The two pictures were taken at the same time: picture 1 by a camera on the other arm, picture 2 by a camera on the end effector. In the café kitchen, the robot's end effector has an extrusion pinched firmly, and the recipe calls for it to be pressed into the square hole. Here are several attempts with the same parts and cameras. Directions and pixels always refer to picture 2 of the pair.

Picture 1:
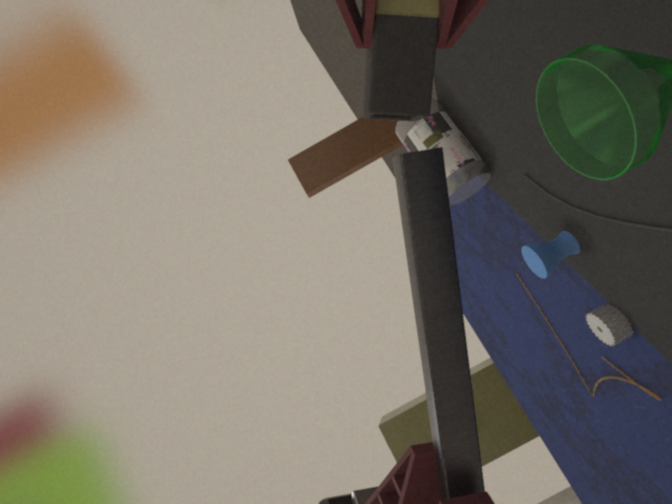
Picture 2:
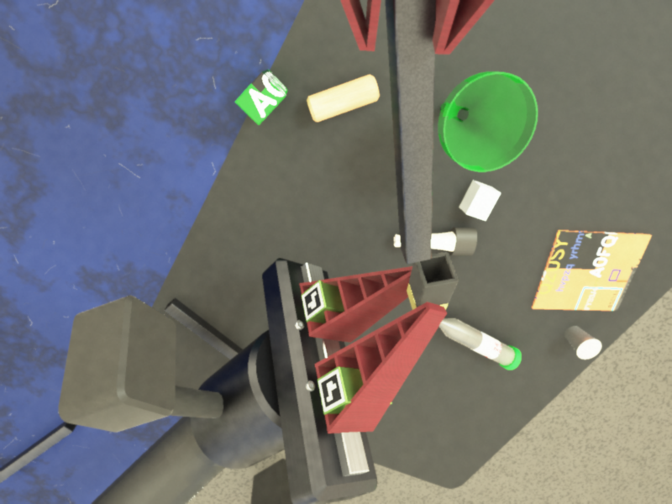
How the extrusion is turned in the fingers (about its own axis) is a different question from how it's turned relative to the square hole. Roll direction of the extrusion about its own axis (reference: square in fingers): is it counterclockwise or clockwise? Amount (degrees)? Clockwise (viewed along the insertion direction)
Counterclockwise, 9°
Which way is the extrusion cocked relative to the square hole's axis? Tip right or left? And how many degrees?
Right, 10°
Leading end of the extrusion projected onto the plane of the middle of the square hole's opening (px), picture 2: x=412, y=263
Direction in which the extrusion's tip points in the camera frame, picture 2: [0.16, 0.68, 0.72]

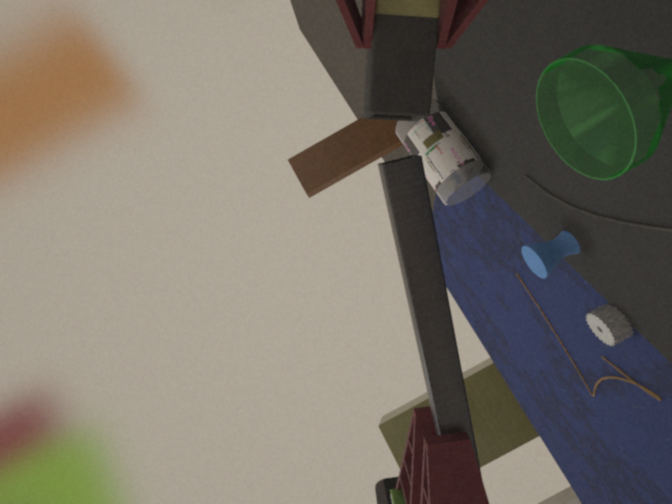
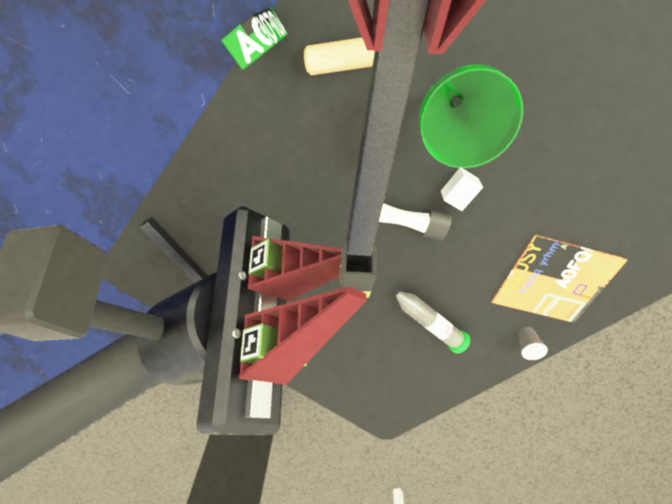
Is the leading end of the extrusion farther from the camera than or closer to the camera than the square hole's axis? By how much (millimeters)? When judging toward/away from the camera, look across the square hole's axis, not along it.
Farther, 1.6 mm
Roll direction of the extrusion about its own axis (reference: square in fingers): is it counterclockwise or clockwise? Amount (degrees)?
0°
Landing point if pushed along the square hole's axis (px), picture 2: x=357, y=255
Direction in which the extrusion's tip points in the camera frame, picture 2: [-0.08, 0.64, 0.76]
